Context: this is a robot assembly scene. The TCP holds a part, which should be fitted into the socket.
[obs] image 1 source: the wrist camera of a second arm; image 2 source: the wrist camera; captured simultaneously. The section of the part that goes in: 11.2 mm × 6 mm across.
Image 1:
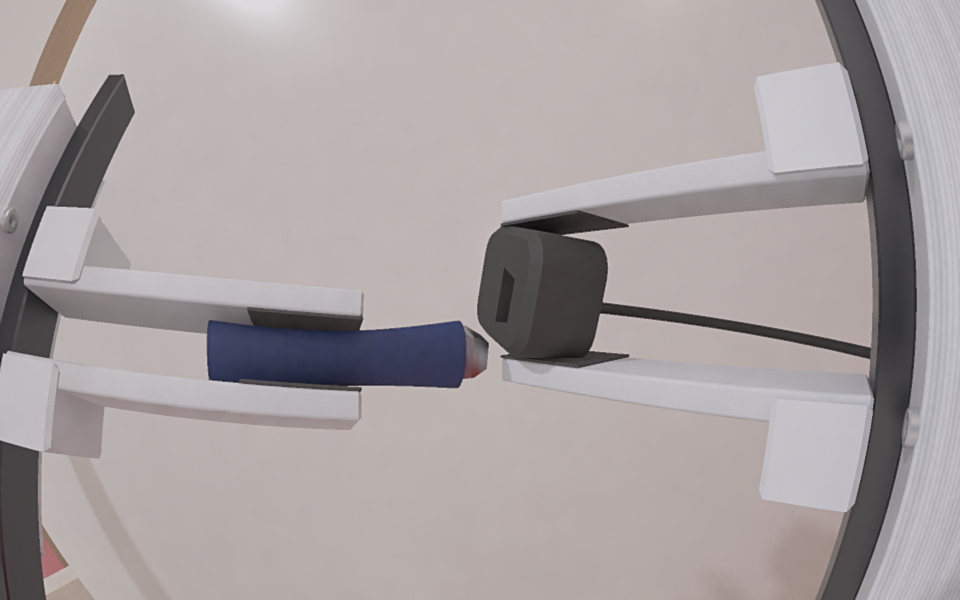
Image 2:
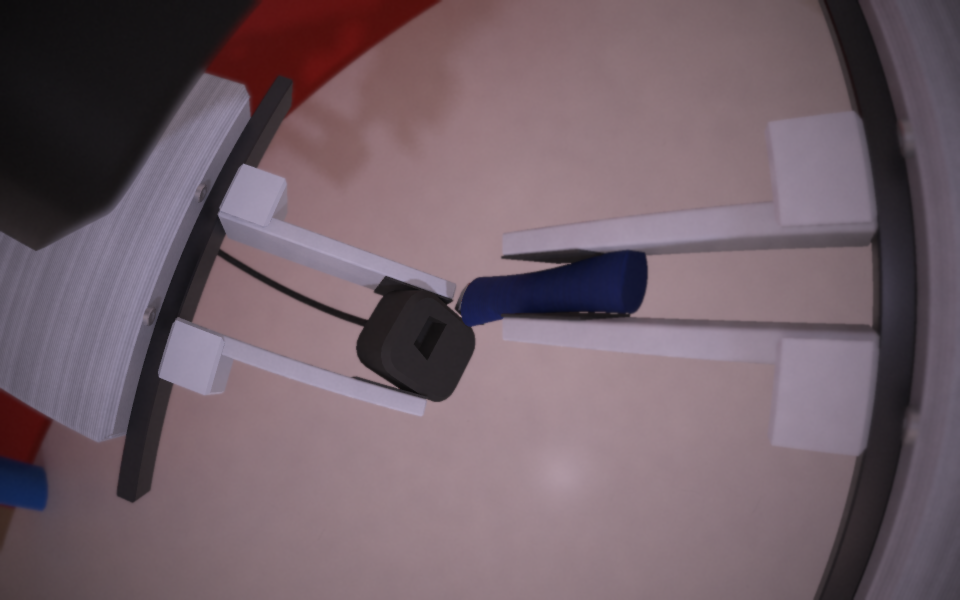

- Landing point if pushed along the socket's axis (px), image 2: (461, 303)
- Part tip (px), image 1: (483, 353)
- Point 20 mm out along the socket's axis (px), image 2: (481, 344)
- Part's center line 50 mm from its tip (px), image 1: (235, 359)
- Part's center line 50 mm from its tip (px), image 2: (614, 280)
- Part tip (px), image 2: (463, 303)
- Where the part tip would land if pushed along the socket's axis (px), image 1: (487, 353)
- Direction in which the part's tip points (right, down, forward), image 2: [-0.60, 0.09, 0.79]
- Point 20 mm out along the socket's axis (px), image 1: (404, 288)
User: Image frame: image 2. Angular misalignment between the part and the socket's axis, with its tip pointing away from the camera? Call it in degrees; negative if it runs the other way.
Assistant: 6.1
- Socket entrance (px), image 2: (429, 336)
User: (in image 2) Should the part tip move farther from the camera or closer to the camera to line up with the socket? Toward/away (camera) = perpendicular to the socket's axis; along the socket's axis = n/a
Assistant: Closer
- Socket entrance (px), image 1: (505, 298)
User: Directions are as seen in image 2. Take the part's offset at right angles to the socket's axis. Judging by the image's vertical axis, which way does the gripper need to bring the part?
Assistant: Down
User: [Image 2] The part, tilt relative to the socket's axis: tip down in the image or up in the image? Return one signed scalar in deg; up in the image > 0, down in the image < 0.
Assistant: -6.2
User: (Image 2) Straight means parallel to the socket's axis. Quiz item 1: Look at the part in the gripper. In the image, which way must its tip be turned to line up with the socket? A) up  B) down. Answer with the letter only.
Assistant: A
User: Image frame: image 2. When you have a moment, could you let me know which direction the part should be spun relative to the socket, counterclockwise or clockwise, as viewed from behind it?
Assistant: Clockwise
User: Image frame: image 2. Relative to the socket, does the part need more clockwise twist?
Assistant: Yes.
